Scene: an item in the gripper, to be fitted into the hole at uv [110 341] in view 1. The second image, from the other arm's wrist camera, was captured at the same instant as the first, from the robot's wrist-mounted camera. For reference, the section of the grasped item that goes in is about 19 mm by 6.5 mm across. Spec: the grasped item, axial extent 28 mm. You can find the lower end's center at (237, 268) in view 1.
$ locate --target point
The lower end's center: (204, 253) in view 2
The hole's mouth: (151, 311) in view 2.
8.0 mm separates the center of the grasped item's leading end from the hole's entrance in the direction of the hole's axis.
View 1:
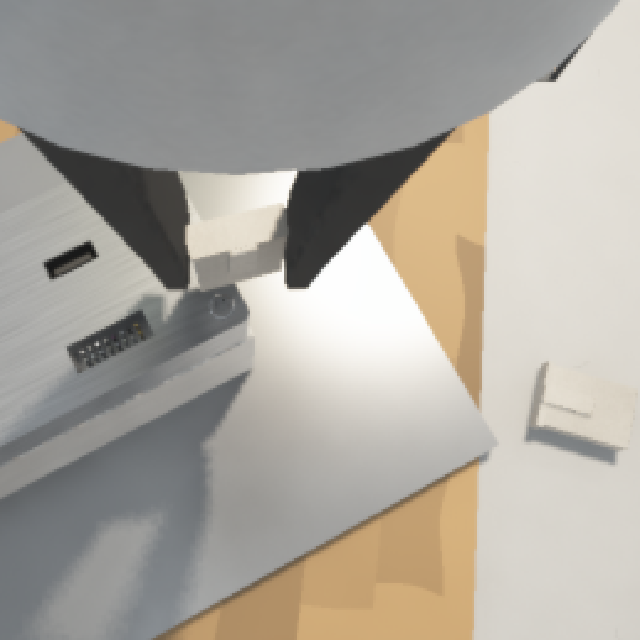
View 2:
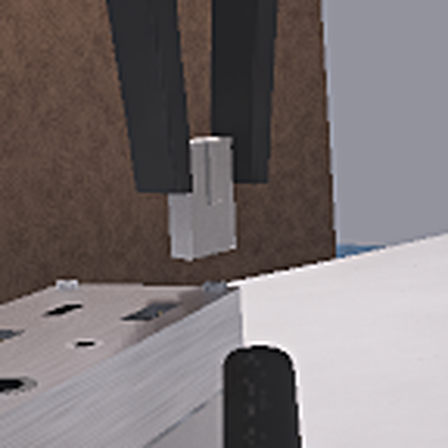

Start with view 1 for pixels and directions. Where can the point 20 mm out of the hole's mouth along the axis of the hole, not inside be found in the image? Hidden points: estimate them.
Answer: (95, 322)
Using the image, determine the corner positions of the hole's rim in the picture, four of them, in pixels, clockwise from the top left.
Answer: (65, 347), (141, 308), (154, 335), (77, 374)
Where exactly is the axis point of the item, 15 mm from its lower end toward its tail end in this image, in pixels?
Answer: (237, 249)
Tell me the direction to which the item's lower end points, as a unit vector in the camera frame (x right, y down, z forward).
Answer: [0.00, 0.28, 0.96]
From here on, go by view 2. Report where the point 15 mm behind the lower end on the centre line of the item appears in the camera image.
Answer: (201, 192)
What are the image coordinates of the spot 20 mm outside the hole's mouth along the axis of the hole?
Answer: (145, 223)
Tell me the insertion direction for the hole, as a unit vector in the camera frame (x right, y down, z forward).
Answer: [0.06, 1.00, 0.02]
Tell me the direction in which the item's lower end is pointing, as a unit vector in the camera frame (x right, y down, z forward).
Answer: [0.05, 1.00, 0.03]
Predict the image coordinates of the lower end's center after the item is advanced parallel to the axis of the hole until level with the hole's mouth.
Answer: (206, 285)
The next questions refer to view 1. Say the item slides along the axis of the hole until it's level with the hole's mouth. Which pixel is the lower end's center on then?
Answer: (237, 278)
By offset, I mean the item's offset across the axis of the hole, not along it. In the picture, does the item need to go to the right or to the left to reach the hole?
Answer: It needs to go to the left.
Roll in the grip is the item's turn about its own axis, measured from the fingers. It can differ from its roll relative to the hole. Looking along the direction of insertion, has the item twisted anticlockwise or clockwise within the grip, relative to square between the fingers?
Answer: anticlockwise
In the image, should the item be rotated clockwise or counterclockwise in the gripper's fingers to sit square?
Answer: clockwise
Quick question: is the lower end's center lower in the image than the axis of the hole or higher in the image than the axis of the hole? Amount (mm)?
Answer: 15.1 mm higher
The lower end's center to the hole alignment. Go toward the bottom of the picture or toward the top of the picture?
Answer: down
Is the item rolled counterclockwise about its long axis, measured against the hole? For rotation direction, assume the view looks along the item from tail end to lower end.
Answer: no
